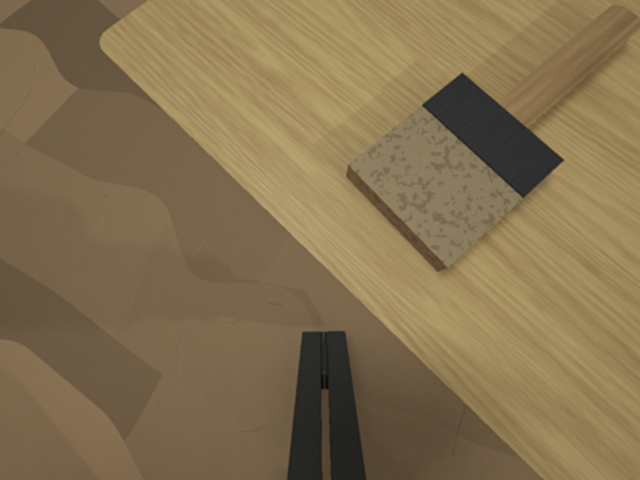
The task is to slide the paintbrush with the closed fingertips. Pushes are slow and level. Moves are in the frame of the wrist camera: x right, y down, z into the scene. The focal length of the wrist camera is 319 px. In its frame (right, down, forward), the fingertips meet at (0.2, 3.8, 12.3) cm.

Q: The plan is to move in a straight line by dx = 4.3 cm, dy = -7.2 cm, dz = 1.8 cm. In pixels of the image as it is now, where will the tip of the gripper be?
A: (420, 164)

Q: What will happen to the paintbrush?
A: It slides, and turns clockwise by about 5° (seen from above).
